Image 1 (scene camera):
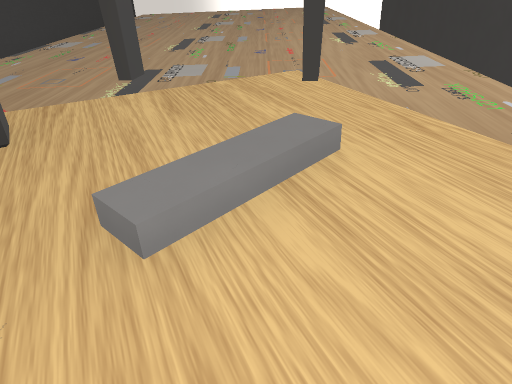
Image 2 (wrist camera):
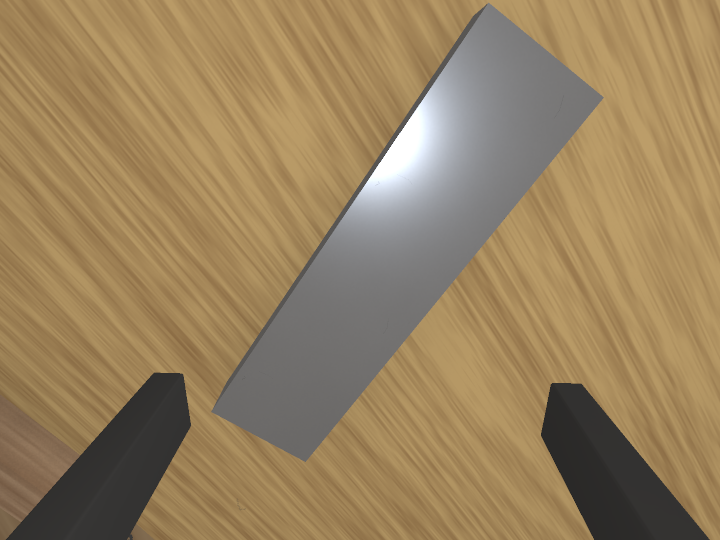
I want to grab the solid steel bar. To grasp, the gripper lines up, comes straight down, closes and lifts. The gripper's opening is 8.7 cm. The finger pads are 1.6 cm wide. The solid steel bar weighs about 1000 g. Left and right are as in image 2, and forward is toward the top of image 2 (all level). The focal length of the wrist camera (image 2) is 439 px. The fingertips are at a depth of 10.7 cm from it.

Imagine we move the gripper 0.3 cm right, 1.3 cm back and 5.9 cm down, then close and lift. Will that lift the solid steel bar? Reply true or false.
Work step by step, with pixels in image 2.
Open fingertips: (261, 331) and (491, 336)
Their height above the table: 0.9 cm
Way in: a finger hits the solid steel bar at (244, 362).
Answer: false

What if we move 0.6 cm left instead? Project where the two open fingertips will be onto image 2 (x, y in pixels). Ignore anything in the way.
(161, 400) and (518, 410)

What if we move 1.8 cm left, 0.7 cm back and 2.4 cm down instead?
(161, 367) and (450, 374)

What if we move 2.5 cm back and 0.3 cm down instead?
(204, 472) and (527, 482)
